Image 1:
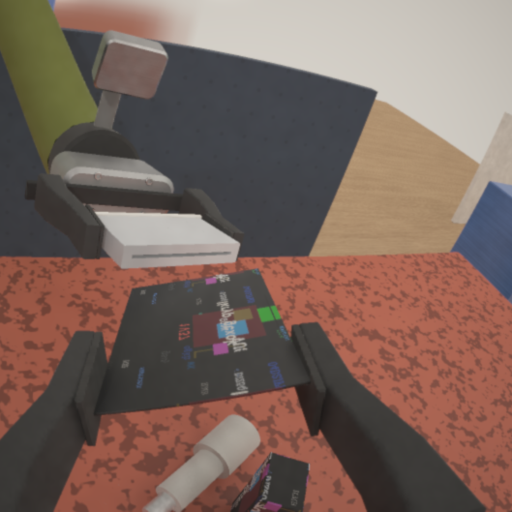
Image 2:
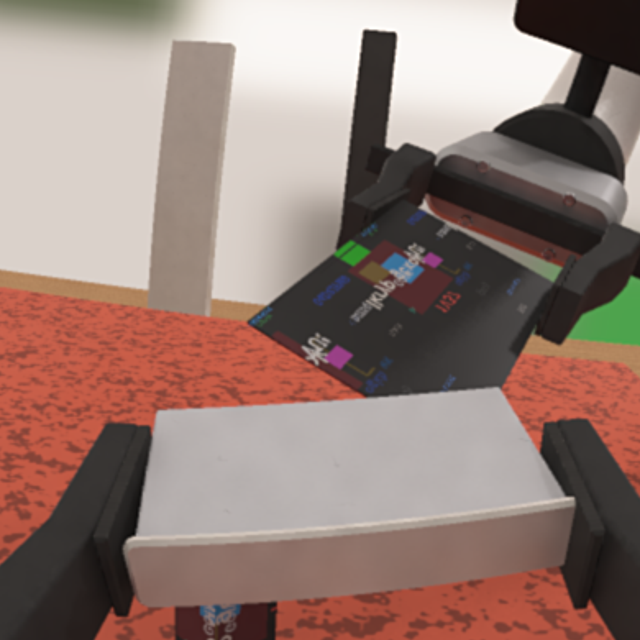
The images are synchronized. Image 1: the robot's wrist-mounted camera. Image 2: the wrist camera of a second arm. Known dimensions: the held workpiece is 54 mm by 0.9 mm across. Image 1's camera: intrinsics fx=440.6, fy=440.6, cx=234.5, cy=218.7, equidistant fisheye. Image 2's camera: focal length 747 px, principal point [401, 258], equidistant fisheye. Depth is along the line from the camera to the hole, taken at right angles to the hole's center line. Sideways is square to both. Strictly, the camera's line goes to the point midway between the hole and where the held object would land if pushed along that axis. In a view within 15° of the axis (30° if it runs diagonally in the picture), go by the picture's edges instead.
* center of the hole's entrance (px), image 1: [185, 254]
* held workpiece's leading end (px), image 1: [194, 279]
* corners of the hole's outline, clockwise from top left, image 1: [133, 255], [230, 251], [229, 254], [133, 258]
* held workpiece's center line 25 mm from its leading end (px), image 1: [195, 303]
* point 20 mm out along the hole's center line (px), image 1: [210, 274]
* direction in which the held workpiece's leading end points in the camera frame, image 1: [-0.10, -0.22, 0.97]
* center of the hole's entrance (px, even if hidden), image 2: [332, 425]
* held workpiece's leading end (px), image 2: [351, 388]
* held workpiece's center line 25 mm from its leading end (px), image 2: [399, 333]
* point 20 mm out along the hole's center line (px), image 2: [321, 373]
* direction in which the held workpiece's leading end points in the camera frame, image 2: [-0.39, 0.37, -0.84]
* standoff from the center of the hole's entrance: 18.0 mm
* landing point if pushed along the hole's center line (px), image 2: [364, 435]
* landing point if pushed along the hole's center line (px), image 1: [172, 261]
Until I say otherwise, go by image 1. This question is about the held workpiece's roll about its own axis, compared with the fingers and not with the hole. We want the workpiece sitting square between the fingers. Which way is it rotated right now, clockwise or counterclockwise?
Right now it's rotated counterclockwise, by 8°.
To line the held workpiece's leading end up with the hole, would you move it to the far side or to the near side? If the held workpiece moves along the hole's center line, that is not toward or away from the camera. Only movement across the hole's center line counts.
far side
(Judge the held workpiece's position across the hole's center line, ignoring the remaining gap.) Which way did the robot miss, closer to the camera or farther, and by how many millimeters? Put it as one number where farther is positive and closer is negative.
-3.5 mm
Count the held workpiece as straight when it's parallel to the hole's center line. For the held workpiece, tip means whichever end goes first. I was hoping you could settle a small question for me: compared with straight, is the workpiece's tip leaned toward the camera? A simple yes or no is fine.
No
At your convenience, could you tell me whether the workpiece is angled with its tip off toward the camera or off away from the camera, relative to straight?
Away
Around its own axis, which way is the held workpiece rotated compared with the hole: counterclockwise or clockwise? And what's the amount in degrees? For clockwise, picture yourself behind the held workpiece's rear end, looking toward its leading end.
21° counterclockwise
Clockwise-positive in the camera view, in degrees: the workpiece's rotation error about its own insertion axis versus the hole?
-21°
